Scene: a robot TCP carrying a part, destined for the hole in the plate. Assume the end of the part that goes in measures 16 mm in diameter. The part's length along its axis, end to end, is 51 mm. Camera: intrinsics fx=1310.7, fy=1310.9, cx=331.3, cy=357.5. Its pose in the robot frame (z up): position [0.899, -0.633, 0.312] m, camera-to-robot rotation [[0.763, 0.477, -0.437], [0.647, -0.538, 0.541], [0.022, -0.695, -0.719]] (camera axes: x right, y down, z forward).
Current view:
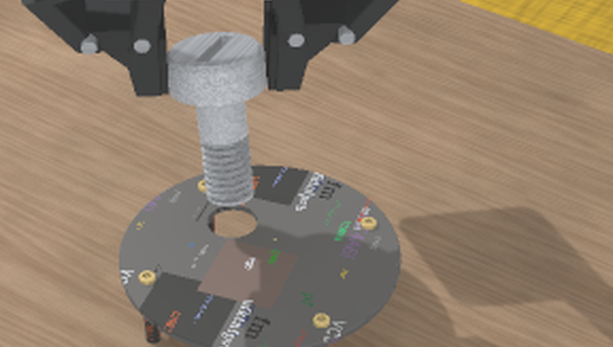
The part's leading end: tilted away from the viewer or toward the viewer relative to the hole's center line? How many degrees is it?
toward, 11.2°
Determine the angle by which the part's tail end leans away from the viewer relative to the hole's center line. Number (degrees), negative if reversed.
11.2
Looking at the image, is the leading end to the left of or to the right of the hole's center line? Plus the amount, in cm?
left, 0.02 cm
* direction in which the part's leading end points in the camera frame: [0.05, 0.82, 0.57]
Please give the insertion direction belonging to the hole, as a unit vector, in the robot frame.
[0.00, 0.00, -1.00]
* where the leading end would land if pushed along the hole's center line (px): (231, 227)
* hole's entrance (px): (232, 221)
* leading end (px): (230, 195)
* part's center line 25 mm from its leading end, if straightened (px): (228, 133)
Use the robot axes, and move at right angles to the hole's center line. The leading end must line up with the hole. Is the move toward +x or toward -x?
-x
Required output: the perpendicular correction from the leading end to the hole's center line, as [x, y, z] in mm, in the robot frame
[-2.0, 2.4, 0.0]
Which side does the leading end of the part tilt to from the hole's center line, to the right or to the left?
right
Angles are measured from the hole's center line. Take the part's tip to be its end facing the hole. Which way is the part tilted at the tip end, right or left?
Right
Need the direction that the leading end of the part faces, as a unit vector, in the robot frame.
[0.18, -0.09, -0.98]
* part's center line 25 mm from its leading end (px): (222, 125)
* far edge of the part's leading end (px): (230, 185)
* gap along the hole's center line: 1.34 cm
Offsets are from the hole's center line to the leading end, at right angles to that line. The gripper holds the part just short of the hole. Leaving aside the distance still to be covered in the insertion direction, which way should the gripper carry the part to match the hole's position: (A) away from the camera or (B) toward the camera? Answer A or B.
A
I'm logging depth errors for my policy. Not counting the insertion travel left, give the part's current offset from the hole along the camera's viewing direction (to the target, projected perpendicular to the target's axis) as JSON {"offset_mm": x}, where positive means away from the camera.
{"offset_mm": -3.1}
